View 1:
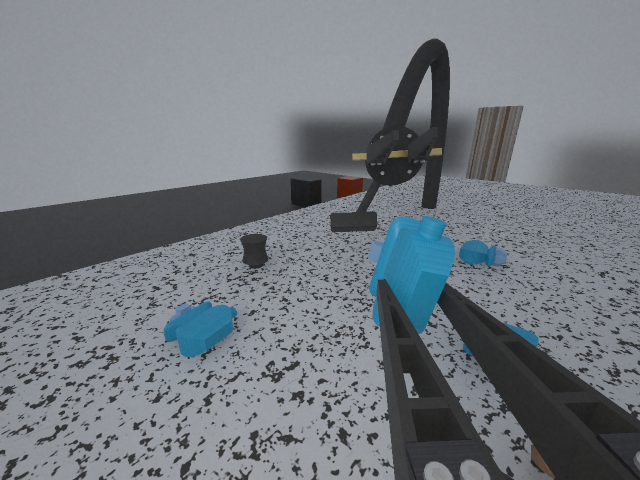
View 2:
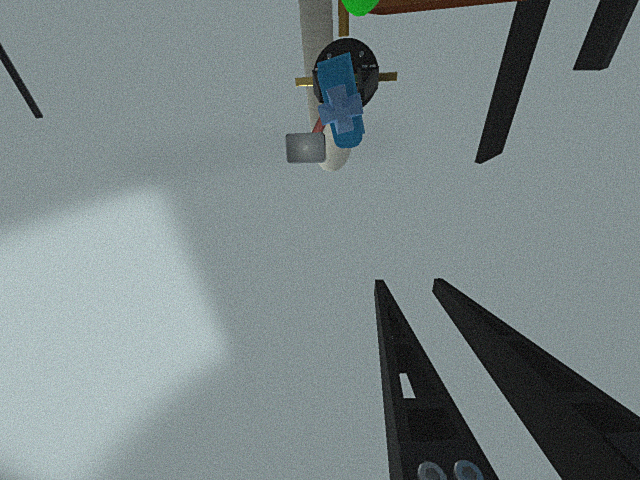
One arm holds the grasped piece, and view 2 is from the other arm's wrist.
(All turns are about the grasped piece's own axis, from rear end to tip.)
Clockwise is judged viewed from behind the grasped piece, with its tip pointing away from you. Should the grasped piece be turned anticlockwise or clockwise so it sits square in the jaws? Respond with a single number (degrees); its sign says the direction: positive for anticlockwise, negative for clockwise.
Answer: 13
